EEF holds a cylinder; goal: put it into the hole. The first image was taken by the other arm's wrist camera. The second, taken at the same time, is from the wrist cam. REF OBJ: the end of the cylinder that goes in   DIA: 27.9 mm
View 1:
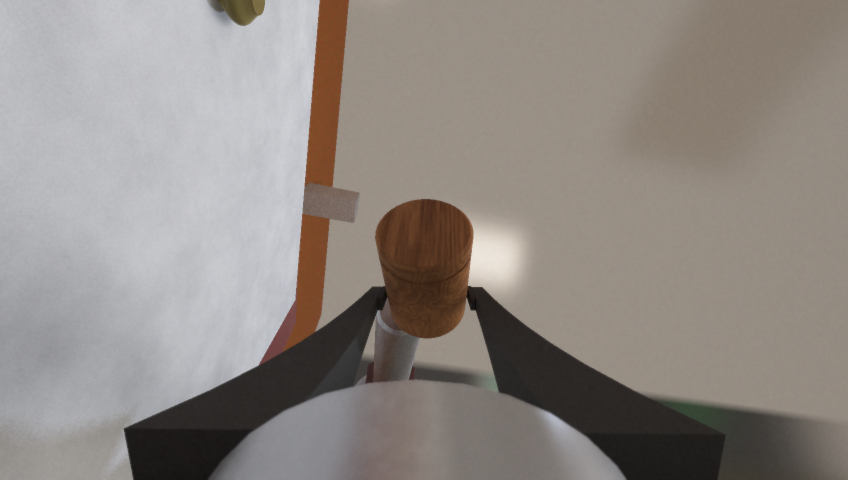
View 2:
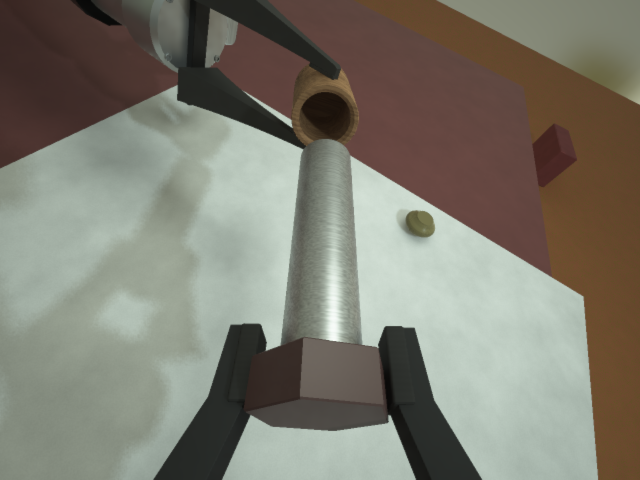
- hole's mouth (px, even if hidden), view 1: [427, 303]
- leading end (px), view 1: [401, 310]
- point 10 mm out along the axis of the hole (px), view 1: [428, 313]
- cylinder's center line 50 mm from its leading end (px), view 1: [395, 348]
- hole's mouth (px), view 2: [325, 120]
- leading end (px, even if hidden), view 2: [325, 158]
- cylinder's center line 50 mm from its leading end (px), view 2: [324, 224]
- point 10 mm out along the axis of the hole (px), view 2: [325, 127]
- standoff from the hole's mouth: 15.5 mm
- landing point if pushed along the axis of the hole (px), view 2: [324, 146]
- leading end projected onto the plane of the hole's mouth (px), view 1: [398, 295]
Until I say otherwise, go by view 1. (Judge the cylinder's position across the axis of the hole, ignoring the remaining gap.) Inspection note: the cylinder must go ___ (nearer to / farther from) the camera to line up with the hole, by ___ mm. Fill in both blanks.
Nearer to, 6.7 mm
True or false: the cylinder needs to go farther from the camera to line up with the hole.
False
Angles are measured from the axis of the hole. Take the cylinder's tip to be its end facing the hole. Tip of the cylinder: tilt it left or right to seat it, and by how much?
Left by 9°
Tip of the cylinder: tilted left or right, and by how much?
Right by 9°
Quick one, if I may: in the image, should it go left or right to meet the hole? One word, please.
right
